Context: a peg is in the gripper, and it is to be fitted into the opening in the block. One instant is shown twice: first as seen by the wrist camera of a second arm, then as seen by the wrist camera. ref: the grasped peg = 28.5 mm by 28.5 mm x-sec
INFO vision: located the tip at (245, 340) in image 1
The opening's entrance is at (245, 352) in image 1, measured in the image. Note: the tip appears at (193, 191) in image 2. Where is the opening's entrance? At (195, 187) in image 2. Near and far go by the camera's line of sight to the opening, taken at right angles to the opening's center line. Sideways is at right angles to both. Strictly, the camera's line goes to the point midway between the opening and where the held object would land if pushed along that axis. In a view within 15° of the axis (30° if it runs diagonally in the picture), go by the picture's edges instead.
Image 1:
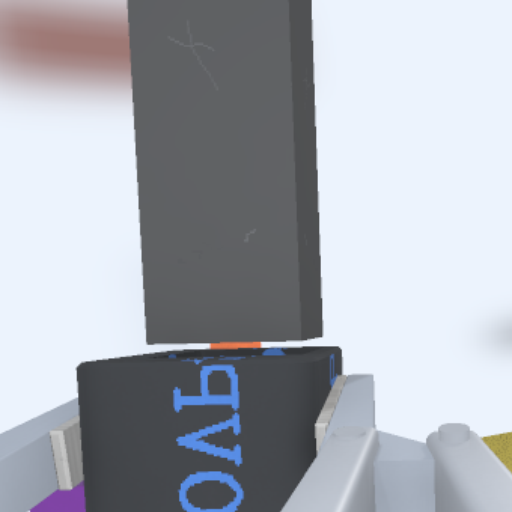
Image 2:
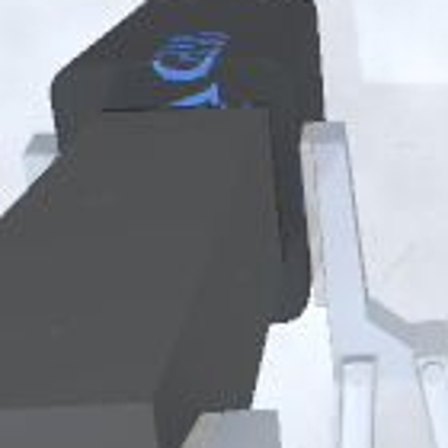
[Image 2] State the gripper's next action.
It's lined up and straight, so push it straight in.

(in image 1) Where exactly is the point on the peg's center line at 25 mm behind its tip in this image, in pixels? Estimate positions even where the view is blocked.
(240, 219)

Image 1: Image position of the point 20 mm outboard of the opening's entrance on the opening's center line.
(241, 256)

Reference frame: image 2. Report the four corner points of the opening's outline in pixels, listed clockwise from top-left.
(100, 109), (269, 102), (284, 261), (125, 269)

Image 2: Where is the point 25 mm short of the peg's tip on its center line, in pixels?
(171, 235)

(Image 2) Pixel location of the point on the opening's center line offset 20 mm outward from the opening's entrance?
(178, 221)

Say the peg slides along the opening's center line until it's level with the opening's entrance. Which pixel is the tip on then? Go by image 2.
(195, 187)

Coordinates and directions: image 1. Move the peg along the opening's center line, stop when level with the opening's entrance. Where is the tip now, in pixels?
(245, 352)
